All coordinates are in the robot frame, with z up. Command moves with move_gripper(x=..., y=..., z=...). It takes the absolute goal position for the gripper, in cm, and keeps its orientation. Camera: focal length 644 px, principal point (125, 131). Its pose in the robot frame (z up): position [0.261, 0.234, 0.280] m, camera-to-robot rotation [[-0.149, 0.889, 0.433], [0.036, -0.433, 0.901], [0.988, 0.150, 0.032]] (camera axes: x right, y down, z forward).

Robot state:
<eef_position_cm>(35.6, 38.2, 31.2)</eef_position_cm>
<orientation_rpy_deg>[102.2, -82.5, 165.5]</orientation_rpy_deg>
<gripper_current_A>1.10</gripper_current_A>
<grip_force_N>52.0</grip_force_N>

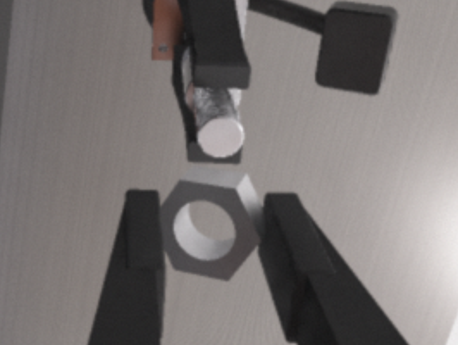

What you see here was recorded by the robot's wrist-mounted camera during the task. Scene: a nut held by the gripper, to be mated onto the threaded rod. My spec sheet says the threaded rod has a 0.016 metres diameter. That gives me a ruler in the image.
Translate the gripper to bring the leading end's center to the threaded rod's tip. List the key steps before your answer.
Now at (35.6, 38.2, 31.2)
Move by (-0.2, 4.4, 0.5)
x: 35.6 - 0.2 = 35.4
y: 38.2 + 4.4 = 42.6
z: 31.2 + 0.5 = 31.7
Answer: move_gripper(x=35.4, y=42.6, z=31.7)
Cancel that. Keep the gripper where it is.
move_gripper(x=35.6, y=38.2, z=31.2)
